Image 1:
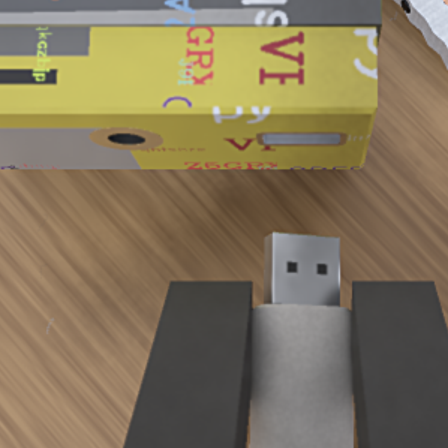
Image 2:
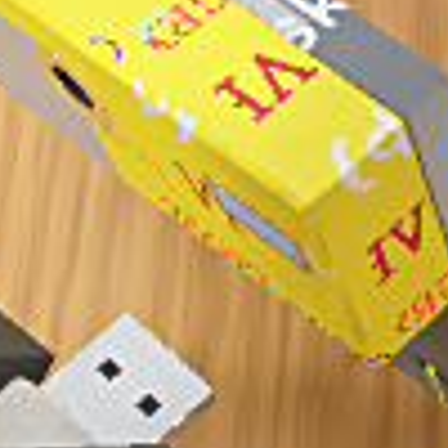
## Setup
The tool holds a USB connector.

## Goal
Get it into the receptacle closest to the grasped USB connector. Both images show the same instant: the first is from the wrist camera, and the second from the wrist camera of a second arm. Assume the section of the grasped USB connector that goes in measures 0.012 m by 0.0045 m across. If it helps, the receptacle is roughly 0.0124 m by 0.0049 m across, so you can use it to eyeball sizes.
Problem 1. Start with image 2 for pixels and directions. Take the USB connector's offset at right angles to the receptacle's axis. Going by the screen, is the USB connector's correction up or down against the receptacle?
The correction is up on the screen.
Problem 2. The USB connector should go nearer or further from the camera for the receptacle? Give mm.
Nearer, 6.0 mm.
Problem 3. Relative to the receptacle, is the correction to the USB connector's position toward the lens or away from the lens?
Toward the lens
